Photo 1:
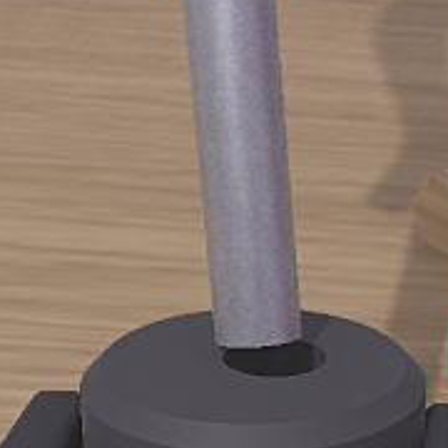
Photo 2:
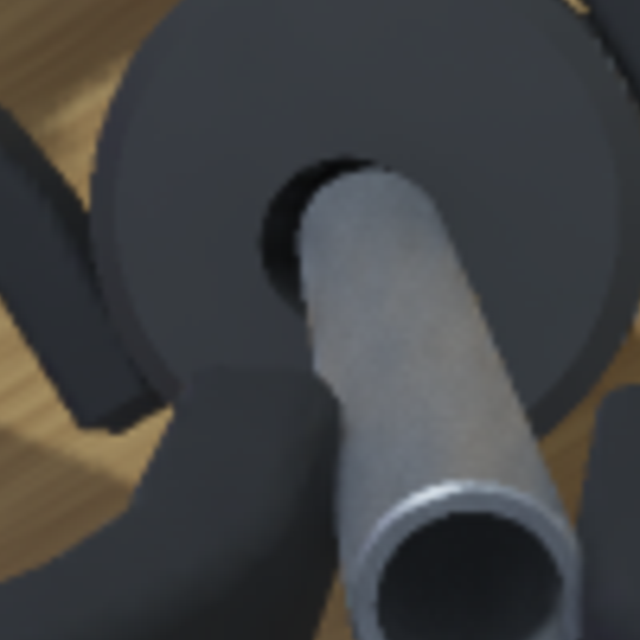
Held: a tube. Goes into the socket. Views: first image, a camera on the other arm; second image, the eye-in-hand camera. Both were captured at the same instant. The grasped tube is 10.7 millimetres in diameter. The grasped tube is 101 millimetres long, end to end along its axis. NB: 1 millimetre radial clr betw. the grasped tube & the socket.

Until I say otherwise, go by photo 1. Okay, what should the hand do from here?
Swing the tube's tail end 4° to the right and 10° nearer to the camera, pivoting on its tip. Shift the tube 1.9 mm to the right and 1.1 mm nearer to the camera. Then slide it straight in.
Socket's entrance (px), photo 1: (274, 356)
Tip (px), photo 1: (259, 338)
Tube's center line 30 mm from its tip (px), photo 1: (237, 87)
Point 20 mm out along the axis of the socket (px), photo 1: (273, 197)
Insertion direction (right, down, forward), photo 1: [-0.02, 0.91, 0.40]
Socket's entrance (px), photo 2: (345, 244)
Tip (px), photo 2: (371, 243)
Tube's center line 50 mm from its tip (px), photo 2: (408, 376)
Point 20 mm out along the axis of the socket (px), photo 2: (305, 260)
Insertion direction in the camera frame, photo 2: [0.05, -0.12, 0.99]
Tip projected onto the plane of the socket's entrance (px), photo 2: (375, 241)
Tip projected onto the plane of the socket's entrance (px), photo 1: (259, 353)
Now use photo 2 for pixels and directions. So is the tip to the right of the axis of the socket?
Yes
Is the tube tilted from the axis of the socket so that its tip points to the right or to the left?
Left
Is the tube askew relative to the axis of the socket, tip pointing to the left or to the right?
Left
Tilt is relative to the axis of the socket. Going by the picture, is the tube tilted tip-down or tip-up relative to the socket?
tip-up
